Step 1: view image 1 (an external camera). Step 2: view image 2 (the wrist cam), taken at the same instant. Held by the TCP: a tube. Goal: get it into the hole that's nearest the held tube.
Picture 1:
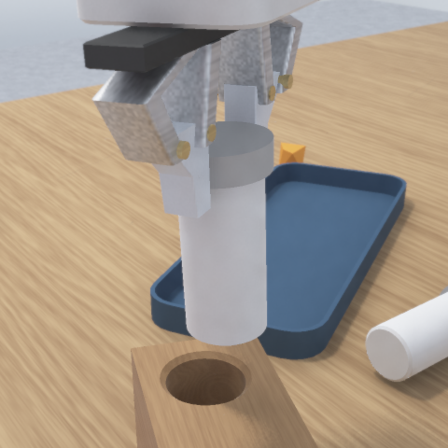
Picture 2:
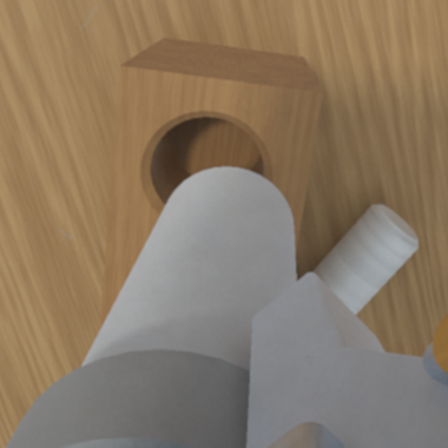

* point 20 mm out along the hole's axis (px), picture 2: (196, 211)
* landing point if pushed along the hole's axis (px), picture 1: (226, 377)
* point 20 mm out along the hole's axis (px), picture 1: (205, 328)

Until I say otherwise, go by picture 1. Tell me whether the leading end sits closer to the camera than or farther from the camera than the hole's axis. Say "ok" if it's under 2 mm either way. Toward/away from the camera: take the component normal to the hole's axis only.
ok
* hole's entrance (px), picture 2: (206, 174)
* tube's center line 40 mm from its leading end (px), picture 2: (196, 371)
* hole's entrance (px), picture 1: (205, 376)
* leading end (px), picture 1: (226, 325)

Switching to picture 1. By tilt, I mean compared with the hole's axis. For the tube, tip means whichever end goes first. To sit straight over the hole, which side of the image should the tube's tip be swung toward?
Left

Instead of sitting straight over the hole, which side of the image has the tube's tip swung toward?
Right
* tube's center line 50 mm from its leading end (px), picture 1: (220, 186)
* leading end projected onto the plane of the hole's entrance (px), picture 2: (233, 185)
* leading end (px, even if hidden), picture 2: (228, 227)

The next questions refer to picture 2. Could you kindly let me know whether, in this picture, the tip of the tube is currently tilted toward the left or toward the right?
The tip is tilted toward the right.

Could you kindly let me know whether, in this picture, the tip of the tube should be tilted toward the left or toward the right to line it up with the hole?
The tip should be tilted toward the left.
